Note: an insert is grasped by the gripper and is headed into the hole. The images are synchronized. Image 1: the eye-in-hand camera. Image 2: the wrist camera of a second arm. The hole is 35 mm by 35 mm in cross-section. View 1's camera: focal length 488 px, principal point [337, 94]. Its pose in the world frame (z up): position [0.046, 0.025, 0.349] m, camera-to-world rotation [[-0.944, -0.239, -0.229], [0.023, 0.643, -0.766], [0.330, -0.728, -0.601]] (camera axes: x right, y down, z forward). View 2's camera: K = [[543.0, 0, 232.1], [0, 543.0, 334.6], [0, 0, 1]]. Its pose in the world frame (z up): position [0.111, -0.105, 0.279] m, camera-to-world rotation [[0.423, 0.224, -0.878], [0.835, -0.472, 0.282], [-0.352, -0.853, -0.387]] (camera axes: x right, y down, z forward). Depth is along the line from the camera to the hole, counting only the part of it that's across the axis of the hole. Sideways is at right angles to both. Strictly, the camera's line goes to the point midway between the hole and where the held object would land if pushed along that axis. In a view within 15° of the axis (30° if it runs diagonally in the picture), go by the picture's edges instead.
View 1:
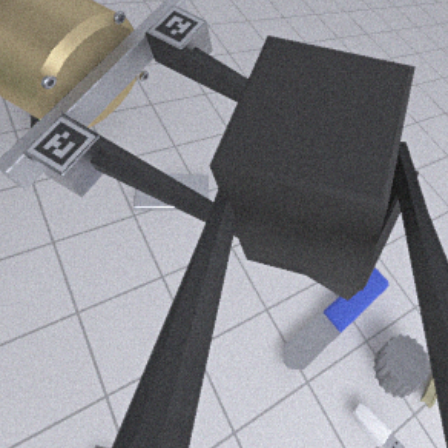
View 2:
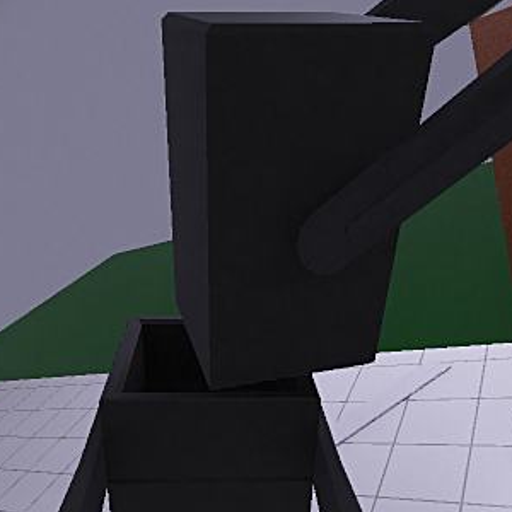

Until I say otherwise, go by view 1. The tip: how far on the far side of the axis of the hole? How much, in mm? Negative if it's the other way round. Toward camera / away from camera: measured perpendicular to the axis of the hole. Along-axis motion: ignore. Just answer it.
-12.4
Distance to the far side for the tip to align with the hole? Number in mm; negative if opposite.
12.4
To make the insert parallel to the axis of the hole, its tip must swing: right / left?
left
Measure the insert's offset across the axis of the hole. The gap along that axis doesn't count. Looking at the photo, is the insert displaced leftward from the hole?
Yes
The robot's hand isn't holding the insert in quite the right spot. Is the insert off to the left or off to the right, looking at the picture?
It's off to the left.
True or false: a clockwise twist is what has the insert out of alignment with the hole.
False
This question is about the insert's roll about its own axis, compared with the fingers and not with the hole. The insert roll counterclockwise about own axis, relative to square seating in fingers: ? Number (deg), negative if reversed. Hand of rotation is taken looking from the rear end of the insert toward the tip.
-15
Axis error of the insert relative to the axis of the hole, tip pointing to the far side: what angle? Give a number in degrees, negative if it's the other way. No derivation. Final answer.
-1
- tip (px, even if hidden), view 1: [319, 219]
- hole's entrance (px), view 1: [337, 191]
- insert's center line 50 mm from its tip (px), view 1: [320, 136]
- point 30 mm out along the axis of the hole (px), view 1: [355, 154]
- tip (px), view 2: [266, 334]
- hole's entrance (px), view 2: [210, 350]
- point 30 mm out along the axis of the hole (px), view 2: [210, 217]
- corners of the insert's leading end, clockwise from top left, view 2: [181, 308], [306, 292], [365, 364], [214, 389]
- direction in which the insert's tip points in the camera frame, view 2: [-0.01, 0.84, 0.54]
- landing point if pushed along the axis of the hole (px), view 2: [266, 351]
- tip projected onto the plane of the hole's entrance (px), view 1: [318, 223]
